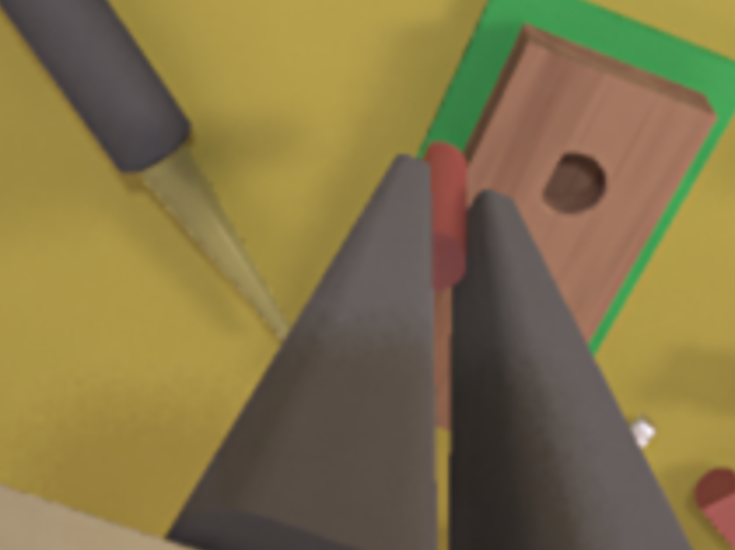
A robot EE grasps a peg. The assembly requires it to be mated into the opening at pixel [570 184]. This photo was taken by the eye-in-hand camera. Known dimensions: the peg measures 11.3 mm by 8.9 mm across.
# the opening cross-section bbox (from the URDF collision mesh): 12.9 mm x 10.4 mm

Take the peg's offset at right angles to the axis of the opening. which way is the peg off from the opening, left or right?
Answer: left
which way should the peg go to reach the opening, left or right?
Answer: right
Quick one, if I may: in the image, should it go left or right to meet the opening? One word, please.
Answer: right
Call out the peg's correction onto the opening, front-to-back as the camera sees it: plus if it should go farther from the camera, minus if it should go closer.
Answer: +8.2 mm
